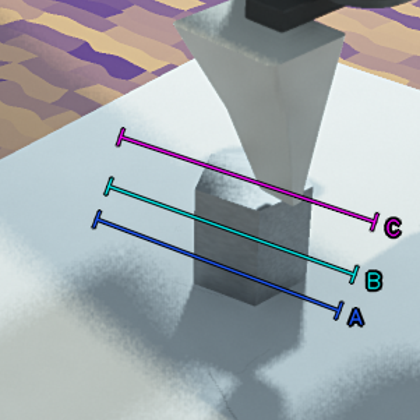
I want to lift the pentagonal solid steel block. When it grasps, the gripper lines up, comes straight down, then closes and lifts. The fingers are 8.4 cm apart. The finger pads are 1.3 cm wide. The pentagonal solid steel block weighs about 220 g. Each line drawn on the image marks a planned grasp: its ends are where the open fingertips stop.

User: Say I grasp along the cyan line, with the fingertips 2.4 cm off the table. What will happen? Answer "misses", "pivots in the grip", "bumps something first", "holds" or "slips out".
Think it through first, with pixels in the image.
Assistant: Open fingertips: (108, 186) and (354, 274)
Way in: clear.
The fingers overlap it by 1.0 cm from their tips.
Width at the pads: 2.6 cm
Once gripped, the pads press on it about 20° from head-on.
Weight: about 220 g
Center of mass: (249, 225), 1.3 cm horizontally from the middle of where it's gripped
The pads can hold that.
Answer: holds
